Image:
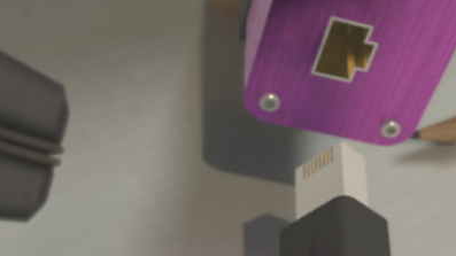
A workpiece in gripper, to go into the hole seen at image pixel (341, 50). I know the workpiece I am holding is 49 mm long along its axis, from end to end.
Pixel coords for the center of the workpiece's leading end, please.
[329, 162]
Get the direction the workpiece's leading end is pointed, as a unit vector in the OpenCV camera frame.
[-0.02, -0.83, 0.56]
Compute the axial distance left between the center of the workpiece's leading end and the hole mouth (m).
0.0194 m
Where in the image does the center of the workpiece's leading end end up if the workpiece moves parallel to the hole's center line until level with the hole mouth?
[325, 99]
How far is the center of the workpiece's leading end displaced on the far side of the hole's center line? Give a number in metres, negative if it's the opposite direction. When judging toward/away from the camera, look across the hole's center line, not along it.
0.0114
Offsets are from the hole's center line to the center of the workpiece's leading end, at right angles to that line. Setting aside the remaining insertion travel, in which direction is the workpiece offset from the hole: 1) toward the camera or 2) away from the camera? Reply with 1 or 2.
2
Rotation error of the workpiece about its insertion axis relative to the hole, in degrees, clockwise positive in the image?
+30
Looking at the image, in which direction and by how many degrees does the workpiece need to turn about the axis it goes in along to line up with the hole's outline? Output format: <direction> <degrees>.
counterclockwise 30
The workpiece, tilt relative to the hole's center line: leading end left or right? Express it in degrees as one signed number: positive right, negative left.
1
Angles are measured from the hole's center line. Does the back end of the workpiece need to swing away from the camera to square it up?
No
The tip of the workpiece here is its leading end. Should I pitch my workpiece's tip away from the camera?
Yes.
